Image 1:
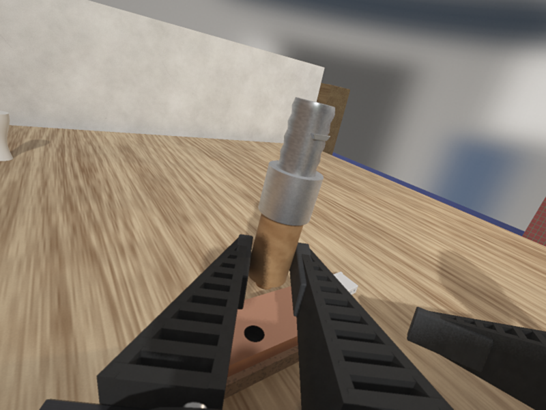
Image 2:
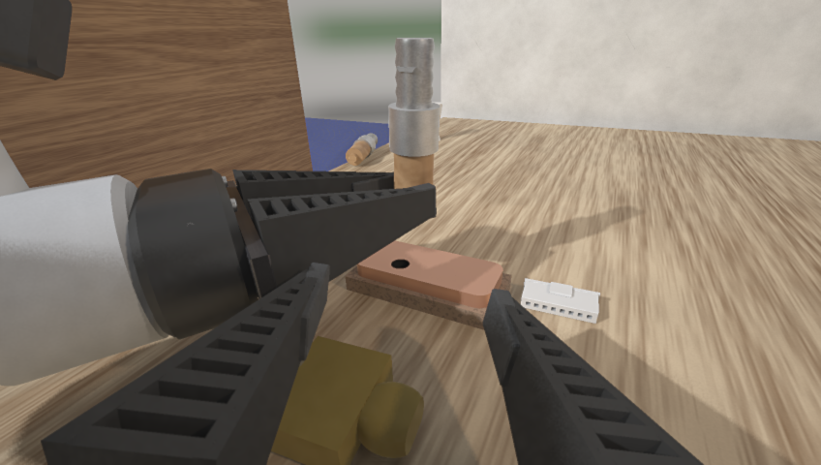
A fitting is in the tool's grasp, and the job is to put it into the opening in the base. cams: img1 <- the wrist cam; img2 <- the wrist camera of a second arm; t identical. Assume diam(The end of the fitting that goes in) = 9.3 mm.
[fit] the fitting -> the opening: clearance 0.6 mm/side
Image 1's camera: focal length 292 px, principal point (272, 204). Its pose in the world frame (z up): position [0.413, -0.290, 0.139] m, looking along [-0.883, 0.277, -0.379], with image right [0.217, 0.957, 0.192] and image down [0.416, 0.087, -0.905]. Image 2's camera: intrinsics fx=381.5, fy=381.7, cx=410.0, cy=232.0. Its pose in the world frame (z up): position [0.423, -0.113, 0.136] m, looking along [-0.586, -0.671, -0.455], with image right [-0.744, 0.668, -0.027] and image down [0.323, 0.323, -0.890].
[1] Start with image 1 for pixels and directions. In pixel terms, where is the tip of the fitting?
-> (264, 283)
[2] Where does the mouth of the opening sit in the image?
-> (254, 333)
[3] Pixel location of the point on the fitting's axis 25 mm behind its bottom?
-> (276, 240)
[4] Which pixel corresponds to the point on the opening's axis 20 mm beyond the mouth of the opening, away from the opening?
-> (261, 302)
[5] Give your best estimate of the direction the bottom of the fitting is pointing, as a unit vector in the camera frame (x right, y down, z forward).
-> [-0.24, 0.90, 0.37]
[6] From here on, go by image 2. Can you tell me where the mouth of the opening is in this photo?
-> (400, 263)
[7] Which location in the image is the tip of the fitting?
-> (413, 221)
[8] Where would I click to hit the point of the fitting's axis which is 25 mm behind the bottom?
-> (413, 177)
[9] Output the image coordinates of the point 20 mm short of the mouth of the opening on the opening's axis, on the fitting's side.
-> (398, 231)
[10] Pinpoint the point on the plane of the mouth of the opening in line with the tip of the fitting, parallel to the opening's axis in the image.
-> (414, 259)
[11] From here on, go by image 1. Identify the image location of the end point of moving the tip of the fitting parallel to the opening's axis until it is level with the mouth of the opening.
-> (255, 320)
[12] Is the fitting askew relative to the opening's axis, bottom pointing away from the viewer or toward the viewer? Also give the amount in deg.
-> 1 degree toward
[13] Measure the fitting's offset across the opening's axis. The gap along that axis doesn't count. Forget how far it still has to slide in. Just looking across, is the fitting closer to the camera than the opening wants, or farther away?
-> farther away
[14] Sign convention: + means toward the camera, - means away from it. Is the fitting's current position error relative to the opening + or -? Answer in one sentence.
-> The error is -.
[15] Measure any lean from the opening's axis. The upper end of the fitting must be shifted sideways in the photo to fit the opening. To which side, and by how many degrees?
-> Left, 3°
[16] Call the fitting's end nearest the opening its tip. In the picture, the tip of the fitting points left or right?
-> left
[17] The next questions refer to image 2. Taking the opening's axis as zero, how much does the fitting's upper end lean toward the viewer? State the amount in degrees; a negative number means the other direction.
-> +2
